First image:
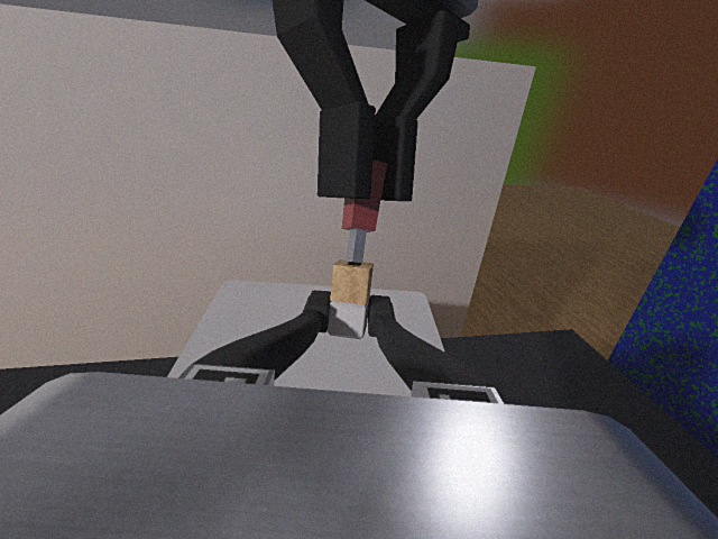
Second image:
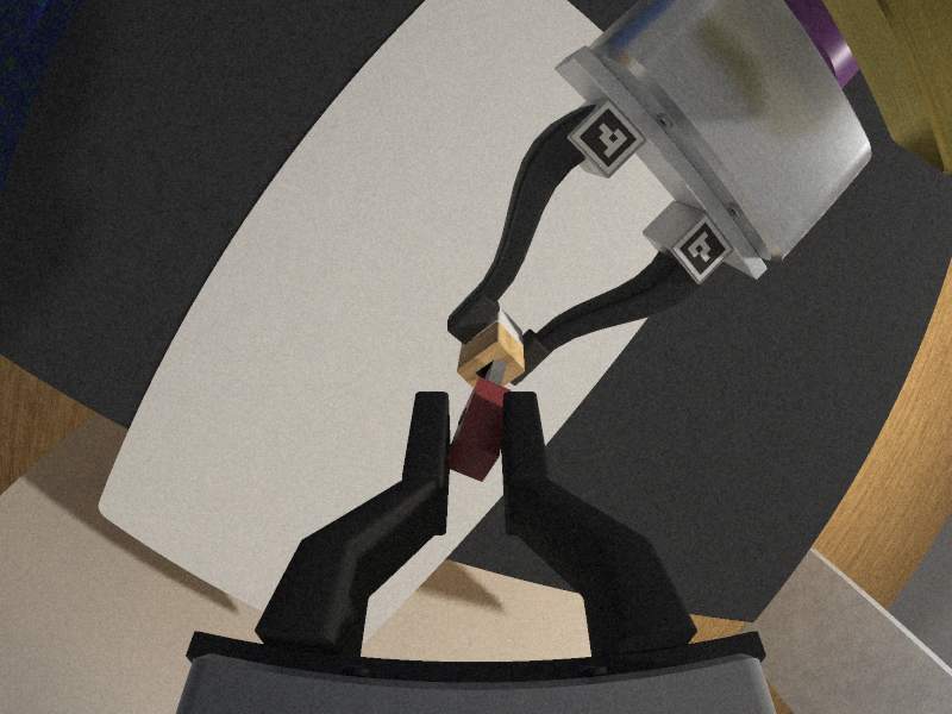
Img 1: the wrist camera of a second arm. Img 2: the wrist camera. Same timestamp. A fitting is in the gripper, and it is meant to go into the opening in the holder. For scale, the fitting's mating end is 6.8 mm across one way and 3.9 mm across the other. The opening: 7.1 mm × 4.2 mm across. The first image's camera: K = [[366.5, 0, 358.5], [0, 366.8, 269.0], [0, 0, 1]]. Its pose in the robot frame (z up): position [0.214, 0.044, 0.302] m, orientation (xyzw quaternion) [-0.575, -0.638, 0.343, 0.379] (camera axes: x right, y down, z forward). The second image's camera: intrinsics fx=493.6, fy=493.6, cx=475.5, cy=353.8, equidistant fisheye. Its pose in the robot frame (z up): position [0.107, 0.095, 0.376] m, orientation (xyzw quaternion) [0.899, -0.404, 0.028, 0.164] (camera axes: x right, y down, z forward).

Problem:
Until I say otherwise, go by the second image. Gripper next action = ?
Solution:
Swing the fitting's back end 8.6 degrees right and 6.8 degrees towards the camera, pivoting on its tip. Roll it 27.9 degrees clockwise, as seen from its back end. Shift the fitting 1.7 mm left and 1.5 mm away from the camera. Then slide it straight in.
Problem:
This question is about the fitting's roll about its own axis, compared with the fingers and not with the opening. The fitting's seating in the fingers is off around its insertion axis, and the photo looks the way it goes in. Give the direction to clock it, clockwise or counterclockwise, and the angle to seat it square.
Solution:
counterclockwise, 20.2°
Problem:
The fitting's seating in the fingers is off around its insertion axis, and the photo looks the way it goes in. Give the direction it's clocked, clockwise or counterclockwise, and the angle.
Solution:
clockwise, 20.2°
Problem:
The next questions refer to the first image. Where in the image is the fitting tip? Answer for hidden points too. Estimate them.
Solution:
(353,262)
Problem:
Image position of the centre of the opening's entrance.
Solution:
(354,263)
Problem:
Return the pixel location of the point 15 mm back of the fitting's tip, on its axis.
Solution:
(359,221)
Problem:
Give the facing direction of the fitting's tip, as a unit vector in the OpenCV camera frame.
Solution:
[-0.13, 0.99, -0.04]
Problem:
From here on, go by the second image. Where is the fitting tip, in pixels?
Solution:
(496,368)
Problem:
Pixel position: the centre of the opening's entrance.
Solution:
(490,371)
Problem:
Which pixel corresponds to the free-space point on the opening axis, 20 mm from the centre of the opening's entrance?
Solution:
(488,411)
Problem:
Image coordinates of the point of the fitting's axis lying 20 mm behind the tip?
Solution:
(483,415)
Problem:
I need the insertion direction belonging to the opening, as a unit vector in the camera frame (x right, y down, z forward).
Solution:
[0.05, -0.51, 0.86]
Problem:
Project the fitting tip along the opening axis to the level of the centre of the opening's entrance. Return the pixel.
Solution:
(496,367)
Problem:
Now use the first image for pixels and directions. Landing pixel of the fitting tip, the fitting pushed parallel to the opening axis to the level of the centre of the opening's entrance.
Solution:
(353,264)
